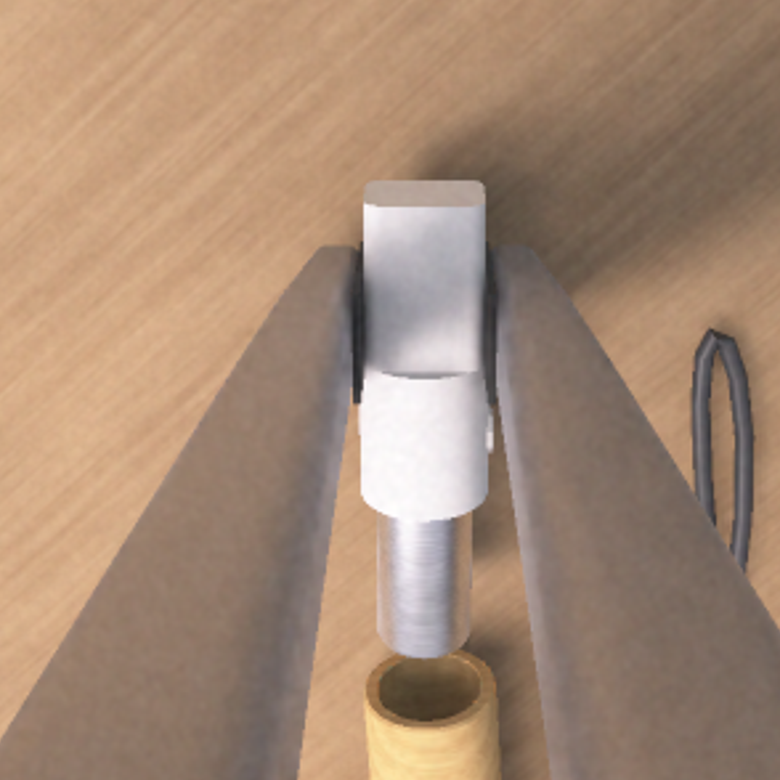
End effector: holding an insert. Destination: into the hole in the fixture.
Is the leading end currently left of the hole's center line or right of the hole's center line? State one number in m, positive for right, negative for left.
-0.0002

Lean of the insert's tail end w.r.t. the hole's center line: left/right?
right

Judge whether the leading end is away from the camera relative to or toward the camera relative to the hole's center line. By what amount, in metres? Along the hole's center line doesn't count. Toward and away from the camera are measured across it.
toward, 0.0019 m

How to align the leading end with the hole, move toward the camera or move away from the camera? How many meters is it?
away, 0.0019 m

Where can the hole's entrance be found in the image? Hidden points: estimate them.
[429, 685]

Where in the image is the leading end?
[424, 630]

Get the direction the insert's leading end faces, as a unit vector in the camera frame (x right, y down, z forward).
[0.00, 0.97, 0.24]

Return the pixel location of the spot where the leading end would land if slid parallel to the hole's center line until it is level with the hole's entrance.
[428, 694]

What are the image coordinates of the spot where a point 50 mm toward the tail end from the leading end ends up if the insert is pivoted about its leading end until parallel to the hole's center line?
[399, 266]

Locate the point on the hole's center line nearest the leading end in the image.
[425, 621]

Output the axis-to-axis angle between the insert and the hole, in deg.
3°
